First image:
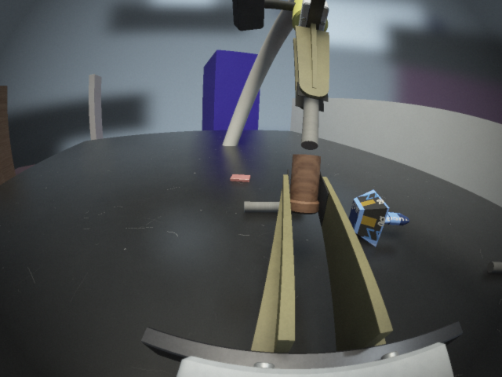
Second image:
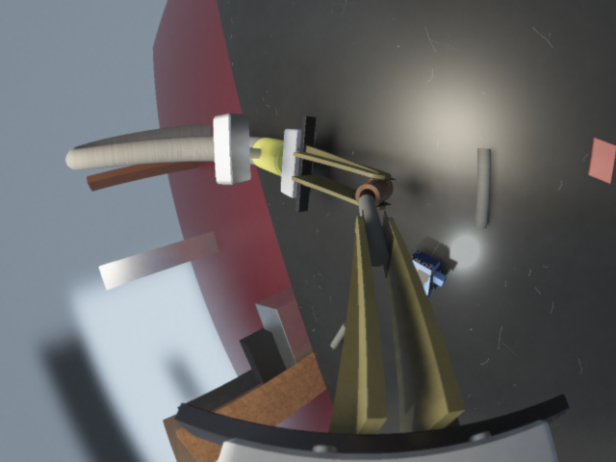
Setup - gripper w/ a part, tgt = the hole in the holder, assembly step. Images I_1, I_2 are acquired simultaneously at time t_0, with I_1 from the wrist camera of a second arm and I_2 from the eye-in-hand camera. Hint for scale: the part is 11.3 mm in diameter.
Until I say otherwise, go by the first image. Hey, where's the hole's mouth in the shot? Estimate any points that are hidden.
(306, 155)
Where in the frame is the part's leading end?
(309, 145)
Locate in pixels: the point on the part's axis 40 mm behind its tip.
(311, 100)
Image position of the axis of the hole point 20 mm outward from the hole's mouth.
(308, 125)
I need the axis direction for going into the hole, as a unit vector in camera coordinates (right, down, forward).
[-0.07, 0.99, 0.09]
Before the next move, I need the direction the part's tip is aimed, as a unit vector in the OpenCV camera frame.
[-0.18, 0.93, -0.32]
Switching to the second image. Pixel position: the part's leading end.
(366, 202)
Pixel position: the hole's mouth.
(367, 197)
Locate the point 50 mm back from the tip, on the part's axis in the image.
(374, 240)
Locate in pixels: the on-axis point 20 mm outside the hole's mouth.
(357, 204)
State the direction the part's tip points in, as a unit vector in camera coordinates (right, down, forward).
[0.13, -0.48, 0.87]
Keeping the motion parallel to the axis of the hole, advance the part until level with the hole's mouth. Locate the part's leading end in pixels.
(369, 199)
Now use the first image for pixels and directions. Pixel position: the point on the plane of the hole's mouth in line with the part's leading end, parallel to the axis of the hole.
(308, 156)
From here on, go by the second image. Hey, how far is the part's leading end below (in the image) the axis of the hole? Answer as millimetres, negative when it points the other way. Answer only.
1.9
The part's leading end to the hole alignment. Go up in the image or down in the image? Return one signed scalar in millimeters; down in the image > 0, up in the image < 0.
-1.9
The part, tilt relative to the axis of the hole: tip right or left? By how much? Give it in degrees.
left, 23.8 degrees
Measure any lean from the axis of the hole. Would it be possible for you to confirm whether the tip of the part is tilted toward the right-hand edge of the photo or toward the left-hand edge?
It is tilted toward the left-hand edge.
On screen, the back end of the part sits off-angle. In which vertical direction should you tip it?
Up
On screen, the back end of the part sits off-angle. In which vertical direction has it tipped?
Down
